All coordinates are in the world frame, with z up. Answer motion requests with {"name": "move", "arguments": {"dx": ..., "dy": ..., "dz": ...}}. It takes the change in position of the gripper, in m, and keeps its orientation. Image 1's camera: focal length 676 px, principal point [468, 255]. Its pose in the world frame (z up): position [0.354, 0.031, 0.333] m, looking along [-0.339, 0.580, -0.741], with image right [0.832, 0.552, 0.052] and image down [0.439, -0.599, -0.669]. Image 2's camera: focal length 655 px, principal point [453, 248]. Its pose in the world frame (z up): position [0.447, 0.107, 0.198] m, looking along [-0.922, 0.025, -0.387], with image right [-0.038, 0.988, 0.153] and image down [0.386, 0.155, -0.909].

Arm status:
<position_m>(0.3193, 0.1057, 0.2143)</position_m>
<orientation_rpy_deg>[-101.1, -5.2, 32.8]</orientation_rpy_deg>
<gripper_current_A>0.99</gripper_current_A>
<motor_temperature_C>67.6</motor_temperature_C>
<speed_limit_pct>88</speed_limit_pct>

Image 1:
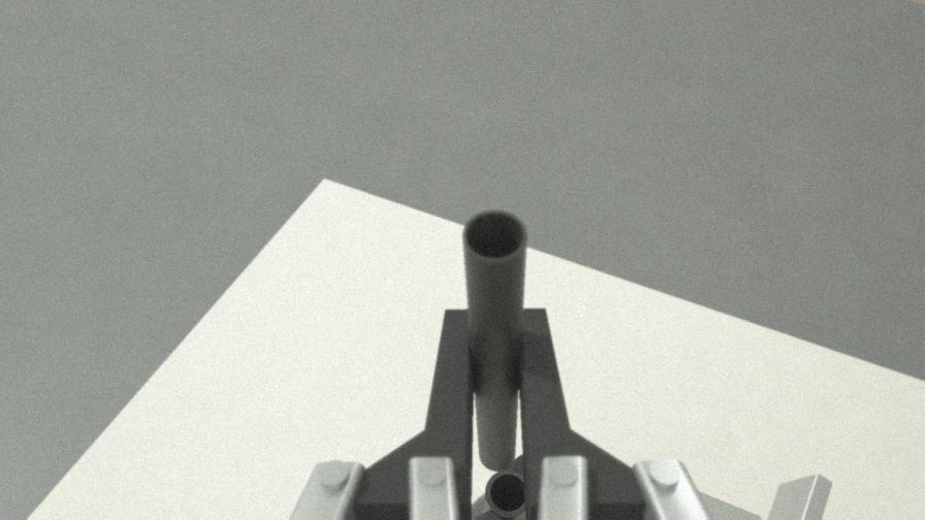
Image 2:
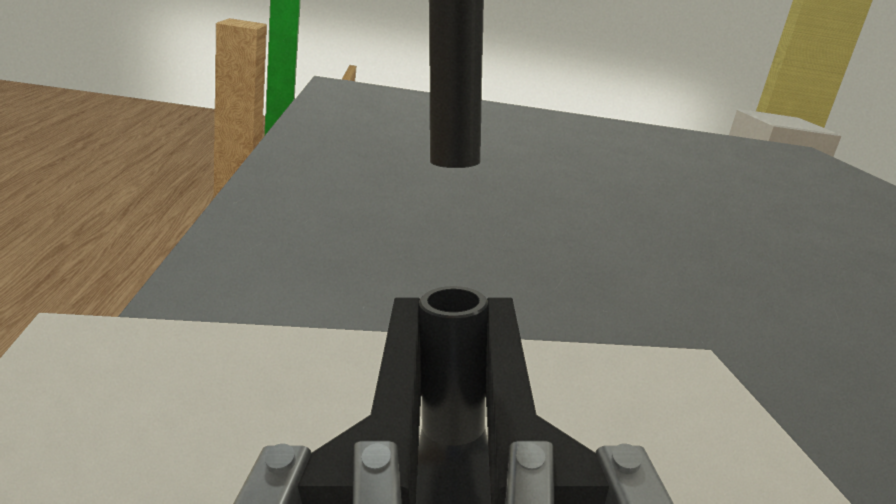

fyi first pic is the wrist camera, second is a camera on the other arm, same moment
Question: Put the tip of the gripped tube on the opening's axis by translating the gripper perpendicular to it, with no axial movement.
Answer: {"name": "move", "arguments": {"dx": 0.0040, "dy": -0.0002, "dz": 0.0000}}

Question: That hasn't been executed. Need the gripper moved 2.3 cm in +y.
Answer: {"name": "move", "arguments": {"dx": 0.0000, "dy": 0.0230, "dz": 0.0000}}

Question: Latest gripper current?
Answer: 0.99 A
